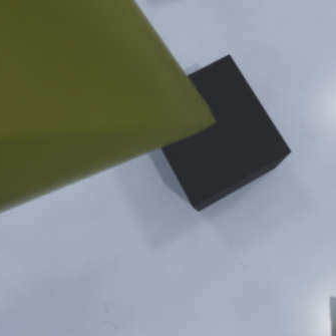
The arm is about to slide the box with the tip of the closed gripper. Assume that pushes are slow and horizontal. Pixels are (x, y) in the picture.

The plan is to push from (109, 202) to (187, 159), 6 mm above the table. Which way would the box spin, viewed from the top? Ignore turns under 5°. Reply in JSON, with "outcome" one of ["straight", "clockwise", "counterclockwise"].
{"outcome": "straight"}
